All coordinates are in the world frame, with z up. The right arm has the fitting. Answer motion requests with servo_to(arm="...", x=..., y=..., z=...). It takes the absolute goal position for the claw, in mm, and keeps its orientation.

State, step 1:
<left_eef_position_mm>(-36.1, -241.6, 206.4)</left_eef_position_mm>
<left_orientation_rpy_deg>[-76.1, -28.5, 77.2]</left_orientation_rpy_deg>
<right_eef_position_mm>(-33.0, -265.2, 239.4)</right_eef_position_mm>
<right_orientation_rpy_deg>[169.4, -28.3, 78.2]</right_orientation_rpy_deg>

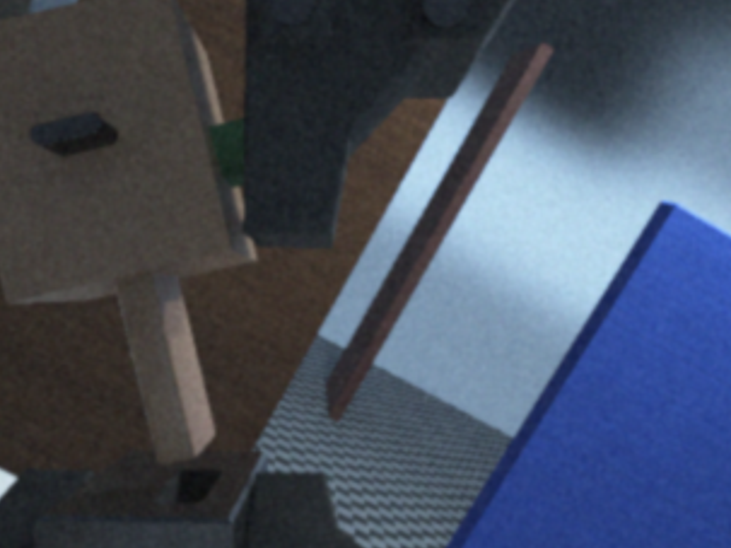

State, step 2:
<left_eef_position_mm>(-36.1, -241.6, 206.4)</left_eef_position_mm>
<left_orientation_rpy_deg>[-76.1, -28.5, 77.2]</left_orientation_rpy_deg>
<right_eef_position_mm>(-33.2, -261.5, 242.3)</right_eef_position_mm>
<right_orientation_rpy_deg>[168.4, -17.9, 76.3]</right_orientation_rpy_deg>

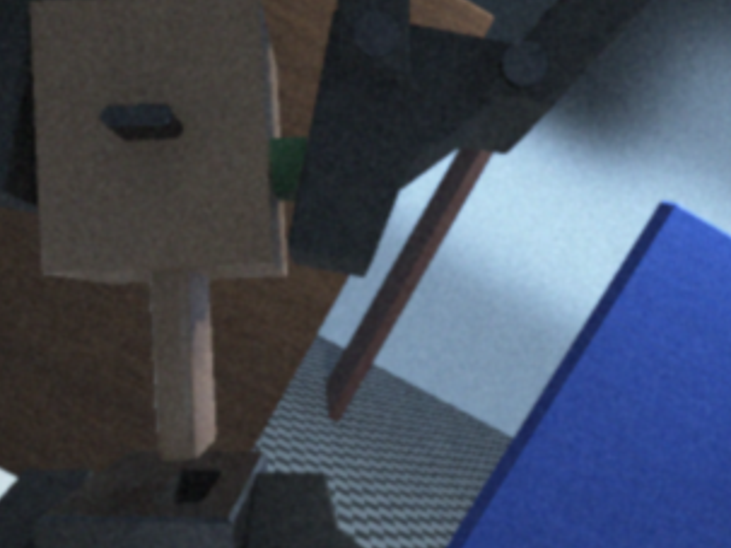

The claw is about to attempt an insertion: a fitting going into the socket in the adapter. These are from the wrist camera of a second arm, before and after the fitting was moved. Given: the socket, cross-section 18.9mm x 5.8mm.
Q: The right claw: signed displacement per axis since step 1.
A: (-0.2, 3.7, 2.9)
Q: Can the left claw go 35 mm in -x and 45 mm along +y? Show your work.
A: Now at (-36.1, -241.6, 206.4)
Move by (-35.0, 45.0, 0.0)
x: -36.1 - 35.0 = -71.1
y: -241.6 + 45.0 = -196.6
z: 206.4 + 0.0 = 206.4
=> servo_to(arm="left", x=-71.1, y=-196.6, z=206.4)
